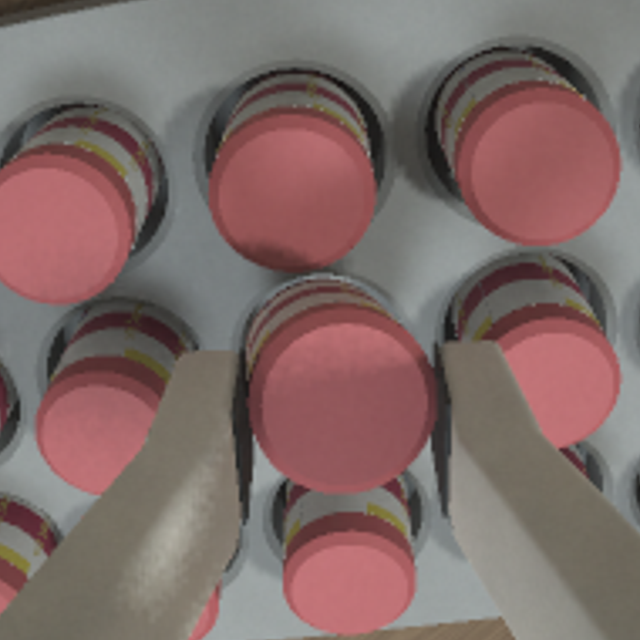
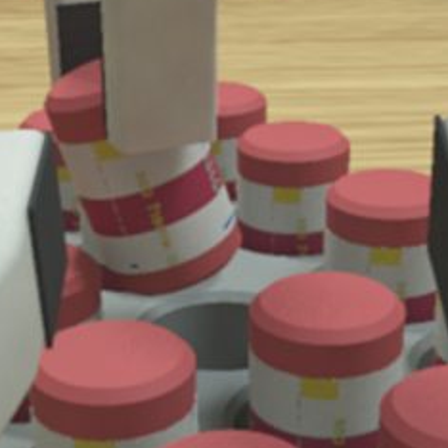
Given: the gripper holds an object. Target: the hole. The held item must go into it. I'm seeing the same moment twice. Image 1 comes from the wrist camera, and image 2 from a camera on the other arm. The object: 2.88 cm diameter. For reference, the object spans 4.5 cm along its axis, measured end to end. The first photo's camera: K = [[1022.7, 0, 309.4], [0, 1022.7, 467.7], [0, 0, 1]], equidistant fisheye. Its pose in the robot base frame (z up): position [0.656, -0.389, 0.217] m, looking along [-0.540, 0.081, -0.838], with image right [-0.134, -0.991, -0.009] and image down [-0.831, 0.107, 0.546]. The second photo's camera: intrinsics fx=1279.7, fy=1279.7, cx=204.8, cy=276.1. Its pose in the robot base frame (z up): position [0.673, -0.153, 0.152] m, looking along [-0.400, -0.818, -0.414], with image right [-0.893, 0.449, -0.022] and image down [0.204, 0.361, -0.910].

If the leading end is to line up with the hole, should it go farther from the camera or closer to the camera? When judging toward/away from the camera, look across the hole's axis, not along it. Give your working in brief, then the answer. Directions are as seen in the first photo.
The first photo: leading end at [321, 352], hole at [323, 356]
The second photo: leading end at [179, 266], hole at [221, 328]
Let g be the gap along the axis, d the offset away from the first photo's camera, and s the offset to the right in the first photo
s ≈ -0.5 mm
In the first photo it looks -0.9 mm out along the axis: 0.45 g + 0.89 d = -0.9
In the second photo it looks 13.4 mm out along the axis: 0.89 g + 0.15 d + 0.42 s = 13.4
Solving: g = 16.9 mm, d = -9.6 mm
Answer: farther
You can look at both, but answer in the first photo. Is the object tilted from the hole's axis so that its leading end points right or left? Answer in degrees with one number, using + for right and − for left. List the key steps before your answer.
Leading end at [321, 352]
30 mm back along its center line: [336, 385]
If it were straight, that would be at [321, 433]
The difference has a component of 14.8 px right
At about 6.11 px/mm, that's 14.8 / 6.11 = 2.4 mm
Its tail end leans asin(2.4 / 30) = 5° that way, so its leading end points left
Answer: -5
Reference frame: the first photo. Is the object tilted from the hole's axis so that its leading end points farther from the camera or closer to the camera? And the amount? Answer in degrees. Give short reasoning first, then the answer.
Leading end at [321, 352]
30 mm back along its center line: [336, 385]
If it were straight, that would be at [321, 433]
The difference has a component of 44.0 px closer to the camera
At about 5.3 px/mm, that's 44.0 / 5.3 = 8.3 mm
Its tail end leans asin(8.3 / 30) = 16° that way, so its leading end points farther from the camera
Answer: farther, 16 degrees
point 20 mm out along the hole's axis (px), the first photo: [323, 403]
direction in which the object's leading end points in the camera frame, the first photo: [-0.07, -0.29, 0.95]
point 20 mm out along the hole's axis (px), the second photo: [220, 244]
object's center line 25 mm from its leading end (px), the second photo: [140, 160]
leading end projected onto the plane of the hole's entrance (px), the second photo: [181, 336]
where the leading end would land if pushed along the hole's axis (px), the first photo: [321, 315]
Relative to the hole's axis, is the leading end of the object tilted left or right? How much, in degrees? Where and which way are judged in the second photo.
right, 17 degrees
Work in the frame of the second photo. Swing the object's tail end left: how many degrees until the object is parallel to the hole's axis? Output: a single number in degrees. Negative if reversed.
-17
